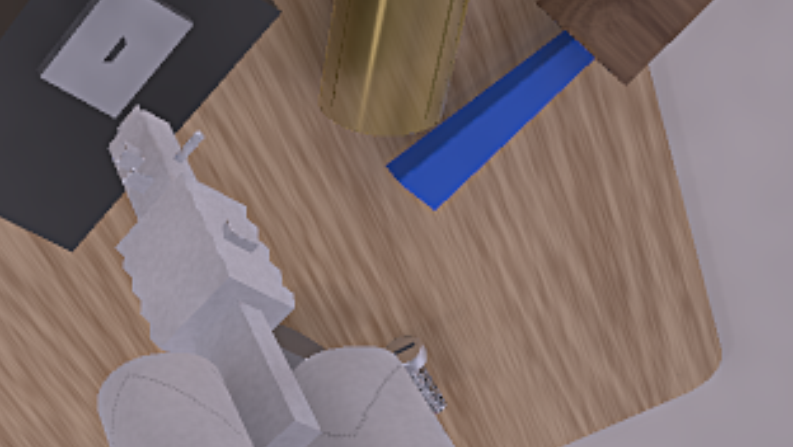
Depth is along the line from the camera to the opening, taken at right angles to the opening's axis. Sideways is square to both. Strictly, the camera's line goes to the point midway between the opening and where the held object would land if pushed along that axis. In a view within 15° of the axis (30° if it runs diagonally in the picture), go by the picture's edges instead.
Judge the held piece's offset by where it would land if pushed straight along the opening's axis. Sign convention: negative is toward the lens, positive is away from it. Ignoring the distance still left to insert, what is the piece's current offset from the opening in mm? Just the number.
1.2
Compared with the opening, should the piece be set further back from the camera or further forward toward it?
Further forward
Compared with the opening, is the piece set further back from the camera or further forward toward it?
Further back
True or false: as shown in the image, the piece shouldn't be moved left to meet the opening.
True
